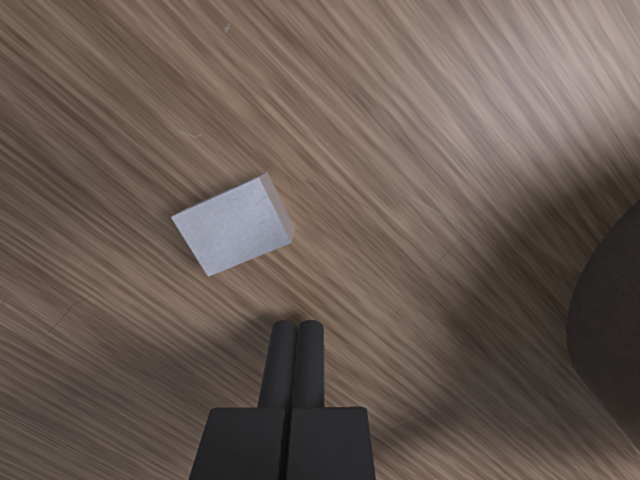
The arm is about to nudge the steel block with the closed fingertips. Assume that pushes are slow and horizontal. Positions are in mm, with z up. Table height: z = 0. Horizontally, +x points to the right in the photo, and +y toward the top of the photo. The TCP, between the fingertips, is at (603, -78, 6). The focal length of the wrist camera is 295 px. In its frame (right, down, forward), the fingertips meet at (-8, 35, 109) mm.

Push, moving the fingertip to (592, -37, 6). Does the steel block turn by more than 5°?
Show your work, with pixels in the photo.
The push goes from (298, 333) to (261, 228).
In the photo, it goes mostly up.
The center of mass is at (237, 223).
The push's line passes right of the center of mass.
Pushing up, right of the center of mass, turns it counterclockwise.
Answer: Yes

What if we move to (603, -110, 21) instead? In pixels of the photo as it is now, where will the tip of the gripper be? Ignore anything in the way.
(297, 434)
